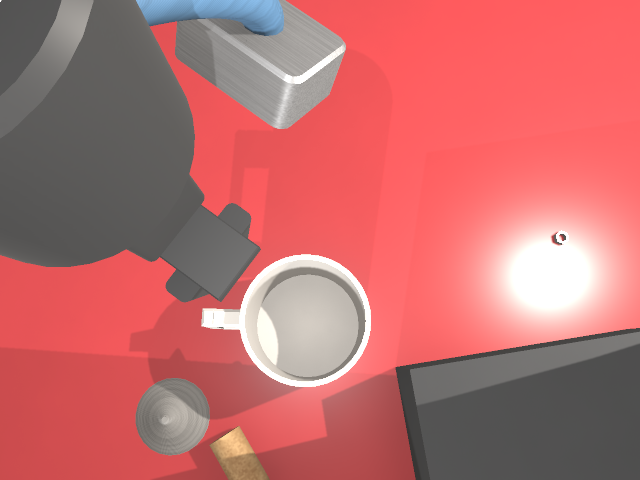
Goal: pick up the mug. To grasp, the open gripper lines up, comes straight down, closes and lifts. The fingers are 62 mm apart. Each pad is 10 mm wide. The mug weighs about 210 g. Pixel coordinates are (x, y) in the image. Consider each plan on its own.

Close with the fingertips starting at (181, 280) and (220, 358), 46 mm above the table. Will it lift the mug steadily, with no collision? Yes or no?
No

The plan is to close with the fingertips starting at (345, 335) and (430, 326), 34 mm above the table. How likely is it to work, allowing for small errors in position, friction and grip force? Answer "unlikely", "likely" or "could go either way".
likely

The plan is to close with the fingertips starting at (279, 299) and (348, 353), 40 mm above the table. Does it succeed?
No

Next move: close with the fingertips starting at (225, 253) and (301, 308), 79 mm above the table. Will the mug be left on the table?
Yes.

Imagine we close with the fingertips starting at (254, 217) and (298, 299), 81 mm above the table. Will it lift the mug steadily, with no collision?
No.

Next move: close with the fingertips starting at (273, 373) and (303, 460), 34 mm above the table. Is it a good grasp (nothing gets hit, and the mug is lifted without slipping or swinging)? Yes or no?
No
